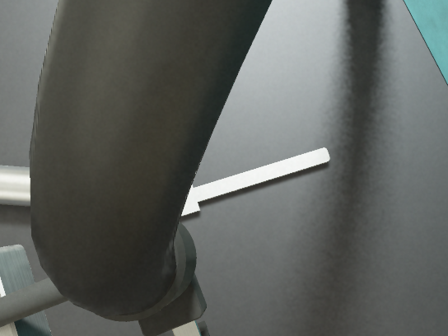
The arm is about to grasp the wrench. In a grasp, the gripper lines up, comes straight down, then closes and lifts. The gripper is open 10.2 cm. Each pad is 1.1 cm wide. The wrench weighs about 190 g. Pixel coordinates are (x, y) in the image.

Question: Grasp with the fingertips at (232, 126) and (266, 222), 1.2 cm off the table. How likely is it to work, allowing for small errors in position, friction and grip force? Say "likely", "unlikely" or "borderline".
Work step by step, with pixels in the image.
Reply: Way in: clear.
Between the pads: nothing. They close 0.3 cm short of it.
Answer: unlikely
